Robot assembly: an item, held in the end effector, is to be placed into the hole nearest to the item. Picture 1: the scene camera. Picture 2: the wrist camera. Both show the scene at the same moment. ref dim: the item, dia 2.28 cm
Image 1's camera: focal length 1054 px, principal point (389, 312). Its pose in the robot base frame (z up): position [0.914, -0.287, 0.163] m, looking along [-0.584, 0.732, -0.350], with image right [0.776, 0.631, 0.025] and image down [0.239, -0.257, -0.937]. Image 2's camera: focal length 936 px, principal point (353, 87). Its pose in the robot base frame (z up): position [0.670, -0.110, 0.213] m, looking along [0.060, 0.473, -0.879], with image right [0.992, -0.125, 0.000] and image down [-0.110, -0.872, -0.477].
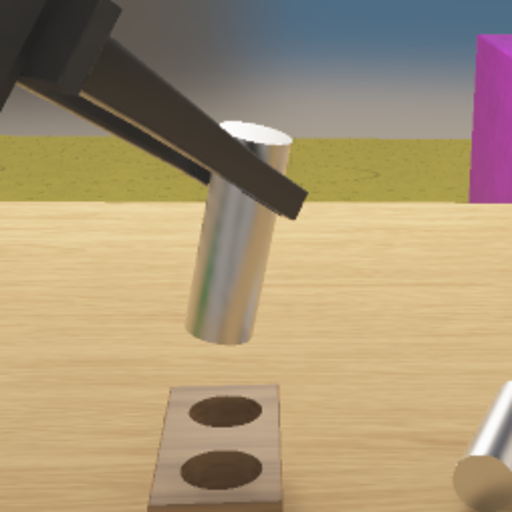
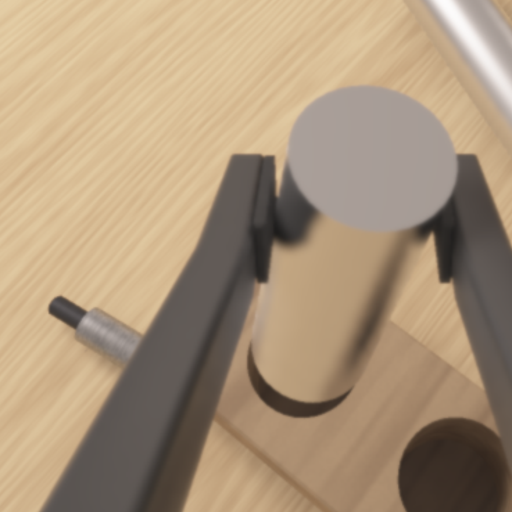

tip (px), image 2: (311, 342)
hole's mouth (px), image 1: (225, 411)
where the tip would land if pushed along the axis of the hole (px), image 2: (317, 376)
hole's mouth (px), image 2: (303, 358)
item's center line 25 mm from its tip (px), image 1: (231, 260)
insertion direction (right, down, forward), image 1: [-0.02, 0.94, 0.35]
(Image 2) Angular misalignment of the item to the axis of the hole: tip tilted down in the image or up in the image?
down
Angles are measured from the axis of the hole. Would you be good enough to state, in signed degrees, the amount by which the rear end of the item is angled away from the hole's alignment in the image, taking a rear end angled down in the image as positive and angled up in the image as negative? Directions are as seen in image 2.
-7.7°
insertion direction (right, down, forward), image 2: [0.00, 0.48, 0.88]
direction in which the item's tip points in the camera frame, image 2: [-0.16, 0.58, 0.80]
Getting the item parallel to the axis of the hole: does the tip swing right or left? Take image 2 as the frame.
right
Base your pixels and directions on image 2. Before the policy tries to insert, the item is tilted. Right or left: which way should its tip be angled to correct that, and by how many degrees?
Right, 9.0 degrees
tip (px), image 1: (218, 330)
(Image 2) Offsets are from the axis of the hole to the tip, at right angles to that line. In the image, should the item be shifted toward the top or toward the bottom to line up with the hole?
Toward the top
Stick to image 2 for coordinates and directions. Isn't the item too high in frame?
No
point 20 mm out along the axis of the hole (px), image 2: (299, 336)
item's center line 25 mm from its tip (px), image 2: (329, 287)
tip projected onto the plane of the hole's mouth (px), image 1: (221, 417)
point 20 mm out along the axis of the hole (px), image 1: (224, 358)
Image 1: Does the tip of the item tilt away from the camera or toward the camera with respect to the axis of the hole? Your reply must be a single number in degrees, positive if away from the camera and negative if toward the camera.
+3.1
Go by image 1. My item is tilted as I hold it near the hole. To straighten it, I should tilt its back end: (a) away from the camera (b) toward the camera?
a
